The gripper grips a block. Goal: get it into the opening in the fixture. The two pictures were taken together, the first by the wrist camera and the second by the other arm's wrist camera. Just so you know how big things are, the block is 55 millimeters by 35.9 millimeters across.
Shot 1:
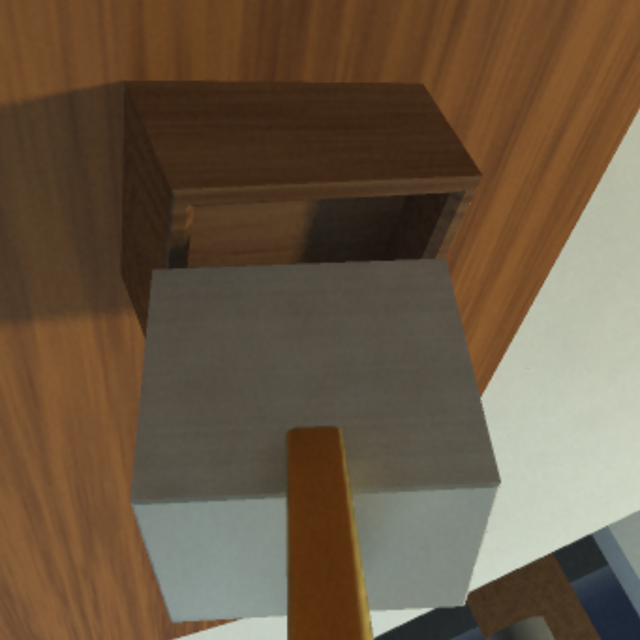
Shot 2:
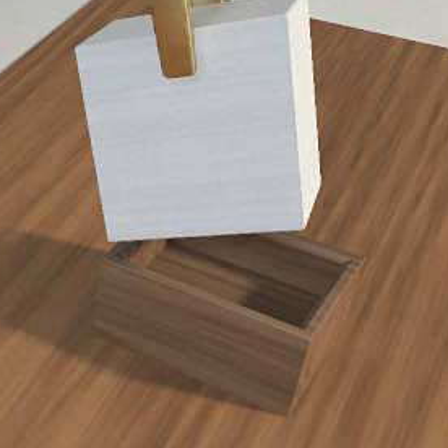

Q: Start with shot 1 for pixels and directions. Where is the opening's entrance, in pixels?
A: (313, 279)
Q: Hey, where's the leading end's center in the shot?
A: (302, 338)
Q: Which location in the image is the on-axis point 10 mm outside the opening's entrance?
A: (330, 313)
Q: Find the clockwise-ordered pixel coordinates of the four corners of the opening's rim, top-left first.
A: (197, 213), (454, 199), (397, 326), (180, 354)
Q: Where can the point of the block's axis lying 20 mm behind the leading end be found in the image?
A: (307, 408)
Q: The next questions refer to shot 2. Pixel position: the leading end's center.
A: (215, 214)
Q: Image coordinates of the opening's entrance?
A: (234, 257)
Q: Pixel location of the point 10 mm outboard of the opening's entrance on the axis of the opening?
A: (240, 229)
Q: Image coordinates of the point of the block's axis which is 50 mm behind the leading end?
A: (194, 39)
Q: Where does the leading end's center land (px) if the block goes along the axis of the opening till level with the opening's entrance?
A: (208, 252)
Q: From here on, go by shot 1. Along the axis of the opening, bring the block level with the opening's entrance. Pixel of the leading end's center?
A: (279, 290)
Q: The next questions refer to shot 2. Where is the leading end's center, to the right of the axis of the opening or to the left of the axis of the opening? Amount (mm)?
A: left, 7.8 mm
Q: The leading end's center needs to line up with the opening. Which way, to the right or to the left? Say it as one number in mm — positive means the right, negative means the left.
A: 7.8
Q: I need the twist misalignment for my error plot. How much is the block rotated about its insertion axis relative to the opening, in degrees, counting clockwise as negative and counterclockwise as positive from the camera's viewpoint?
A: 13°
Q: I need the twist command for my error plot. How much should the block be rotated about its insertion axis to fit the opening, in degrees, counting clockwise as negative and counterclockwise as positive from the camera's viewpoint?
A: -13°
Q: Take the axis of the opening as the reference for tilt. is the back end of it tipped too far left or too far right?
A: left
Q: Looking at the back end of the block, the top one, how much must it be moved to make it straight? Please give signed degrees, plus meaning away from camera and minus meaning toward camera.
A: -12°
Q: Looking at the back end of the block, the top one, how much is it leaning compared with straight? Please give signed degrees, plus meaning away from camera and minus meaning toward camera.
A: +12°
